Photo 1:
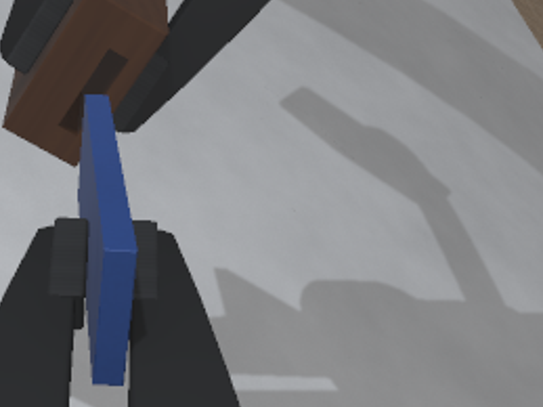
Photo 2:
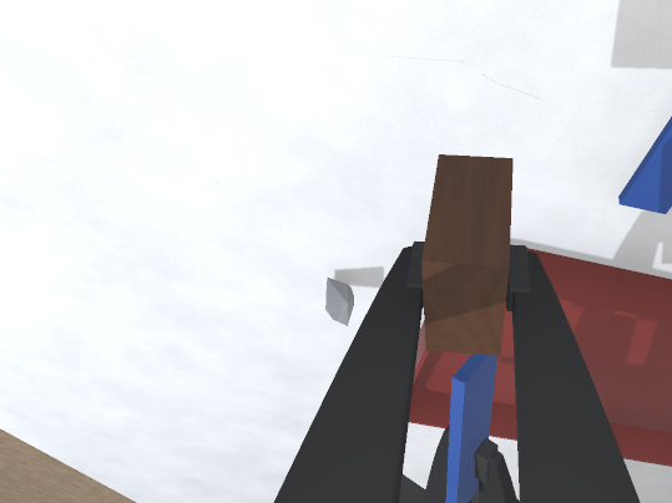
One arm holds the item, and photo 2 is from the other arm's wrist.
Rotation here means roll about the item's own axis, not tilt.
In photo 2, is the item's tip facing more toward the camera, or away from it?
Toward
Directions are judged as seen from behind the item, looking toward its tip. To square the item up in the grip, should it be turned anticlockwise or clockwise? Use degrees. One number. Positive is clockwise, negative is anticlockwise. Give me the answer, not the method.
-2
